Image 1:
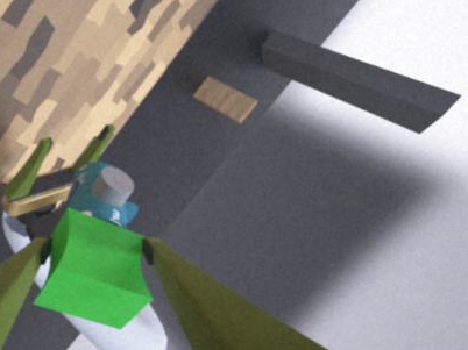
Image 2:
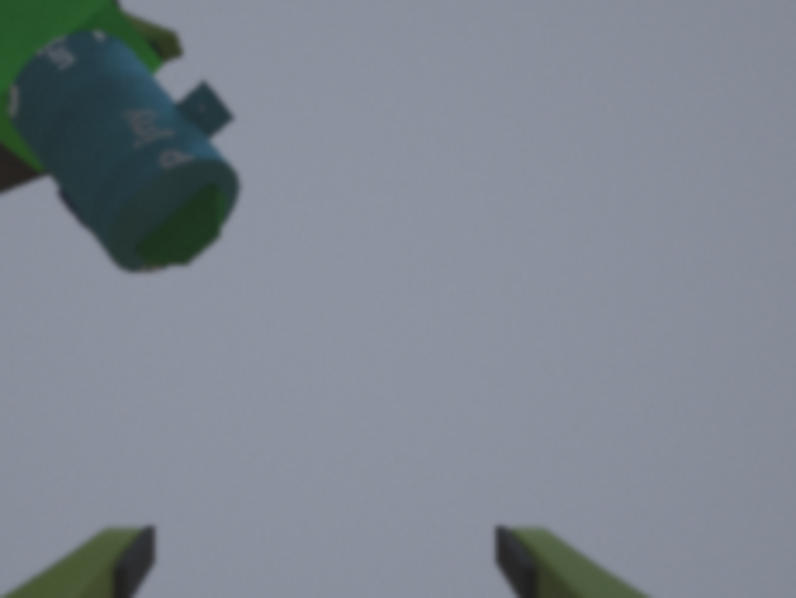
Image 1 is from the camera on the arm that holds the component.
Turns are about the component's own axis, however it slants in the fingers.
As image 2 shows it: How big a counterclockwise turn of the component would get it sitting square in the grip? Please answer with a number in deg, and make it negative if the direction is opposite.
-26

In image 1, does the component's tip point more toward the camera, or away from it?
Away

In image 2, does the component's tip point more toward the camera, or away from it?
Toward
